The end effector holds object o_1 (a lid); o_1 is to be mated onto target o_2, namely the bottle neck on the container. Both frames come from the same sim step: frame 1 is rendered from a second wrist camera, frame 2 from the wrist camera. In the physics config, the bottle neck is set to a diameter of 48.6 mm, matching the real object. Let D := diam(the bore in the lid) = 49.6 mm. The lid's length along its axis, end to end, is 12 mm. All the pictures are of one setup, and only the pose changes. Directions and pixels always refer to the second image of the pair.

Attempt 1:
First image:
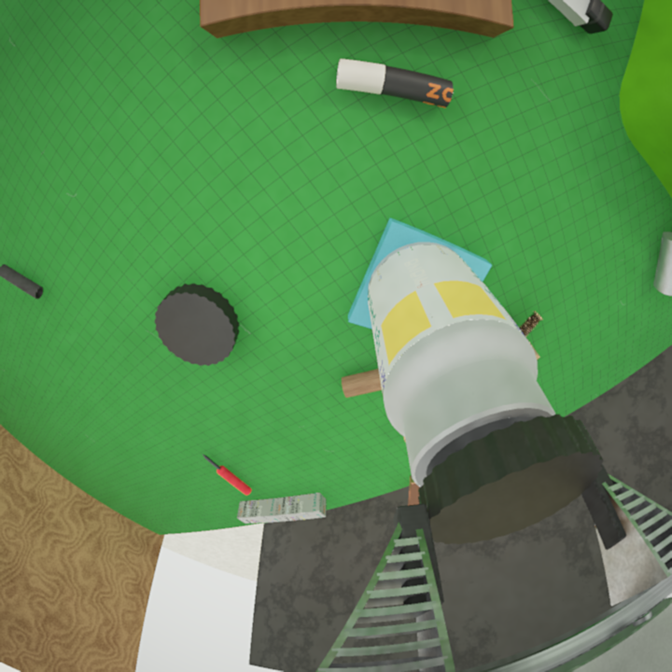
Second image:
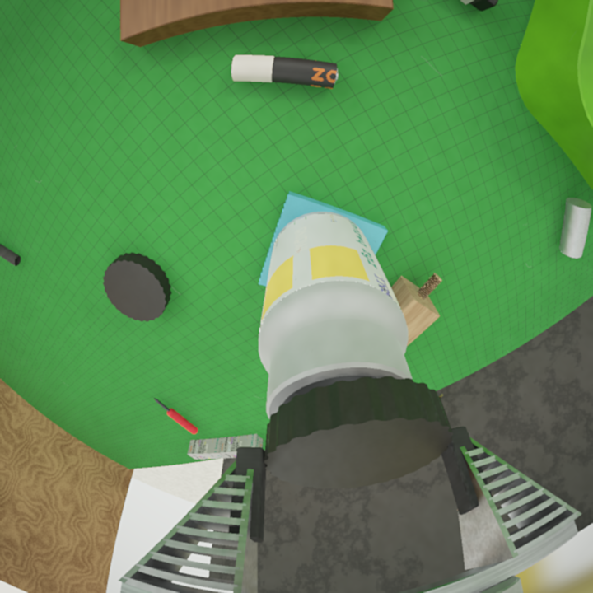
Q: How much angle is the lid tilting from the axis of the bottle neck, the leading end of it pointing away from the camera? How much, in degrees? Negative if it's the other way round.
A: 0.0

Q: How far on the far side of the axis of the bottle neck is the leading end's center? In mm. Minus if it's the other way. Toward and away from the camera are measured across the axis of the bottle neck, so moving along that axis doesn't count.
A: 0
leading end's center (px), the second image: (356, 429)
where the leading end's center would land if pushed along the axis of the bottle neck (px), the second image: (353, 411)

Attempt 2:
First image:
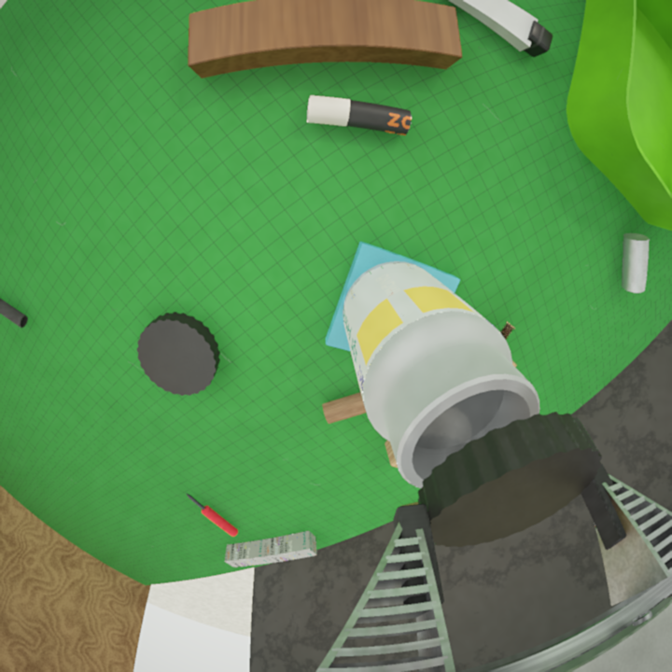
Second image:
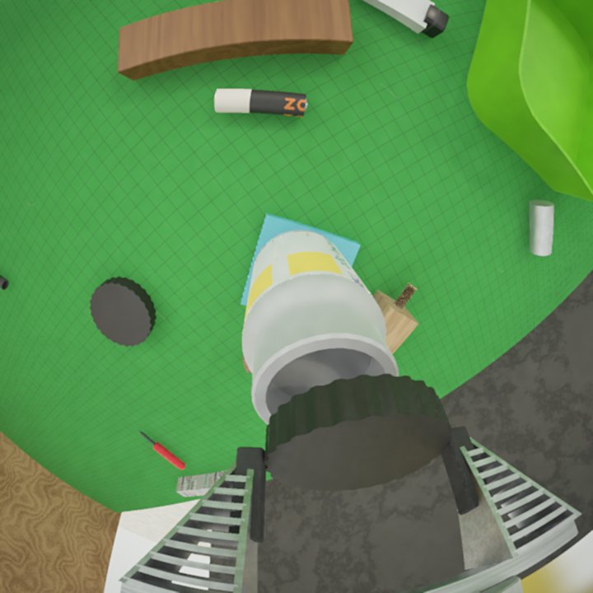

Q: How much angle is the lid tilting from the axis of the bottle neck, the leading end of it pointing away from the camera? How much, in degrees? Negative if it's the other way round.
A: -6.1

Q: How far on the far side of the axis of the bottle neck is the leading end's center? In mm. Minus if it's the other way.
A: 6
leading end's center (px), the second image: (355, 429)
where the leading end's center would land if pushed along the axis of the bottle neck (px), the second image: (347, 403)

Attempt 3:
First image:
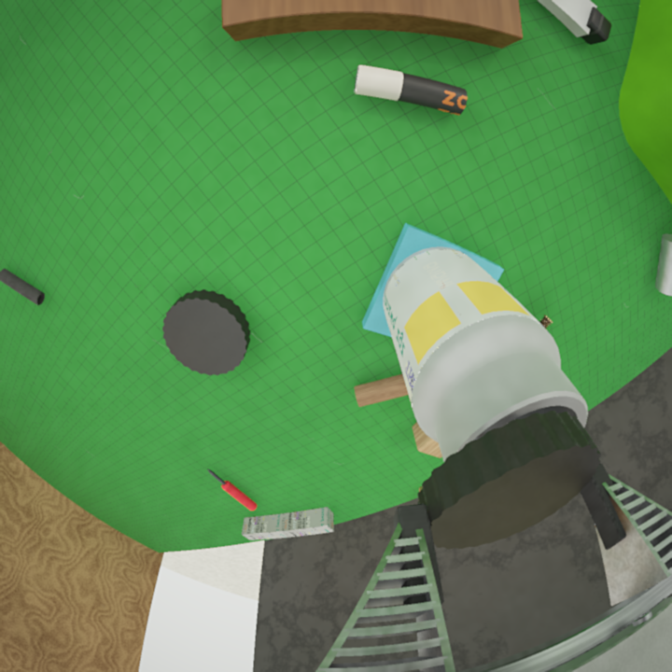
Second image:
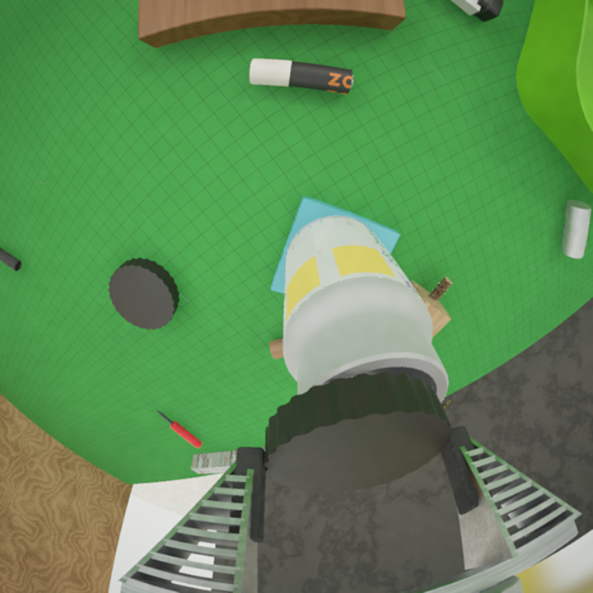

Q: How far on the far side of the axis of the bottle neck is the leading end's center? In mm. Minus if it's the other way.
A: 1
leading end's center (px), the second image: (354, 430)
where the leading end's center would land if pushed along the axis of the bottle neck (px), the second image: (352, 418)
